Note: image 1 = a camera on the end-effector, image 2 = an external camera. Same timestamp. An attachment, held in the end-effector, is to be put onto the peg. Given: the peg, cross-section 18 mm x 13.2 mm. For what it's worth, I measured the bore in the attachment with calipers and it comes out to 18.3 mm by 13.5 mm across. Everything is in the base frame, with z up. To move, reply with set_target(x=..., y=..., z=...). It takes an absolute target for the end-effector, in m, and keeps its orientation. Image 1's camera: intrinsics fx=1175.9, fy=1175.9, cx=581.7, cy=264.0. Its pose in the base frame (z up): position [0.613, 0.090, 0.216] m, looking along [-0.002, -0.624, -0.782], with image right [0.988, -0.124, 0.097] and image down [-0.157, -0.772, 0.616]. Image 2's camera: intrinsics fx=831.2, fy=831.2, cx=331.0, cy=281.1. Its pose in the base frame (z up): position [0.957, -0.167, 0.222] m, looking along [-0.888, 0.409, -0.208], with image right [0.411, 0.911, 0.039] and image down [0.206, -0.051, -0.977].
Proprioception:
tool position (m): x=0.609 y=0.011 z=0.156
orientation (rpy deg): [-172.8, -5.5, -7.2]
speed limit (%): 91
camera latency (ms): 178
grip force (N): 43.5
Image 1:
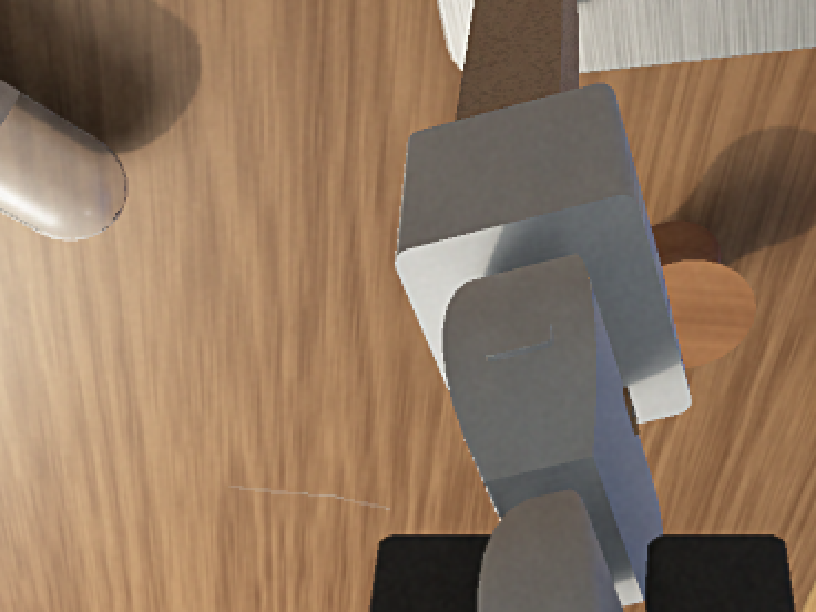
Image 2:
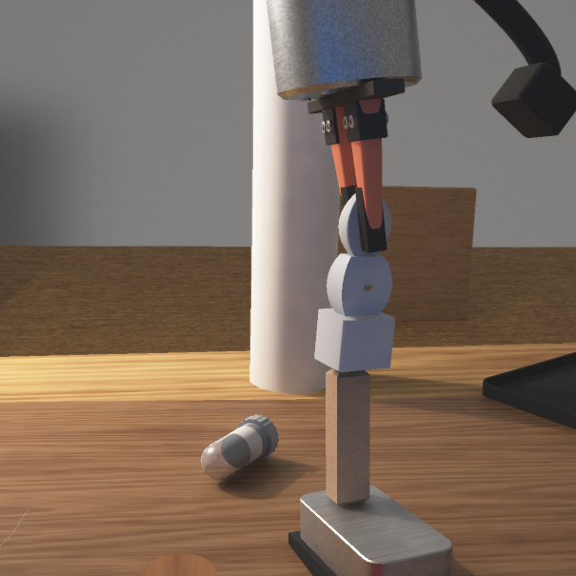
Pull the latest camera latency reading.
178 ms
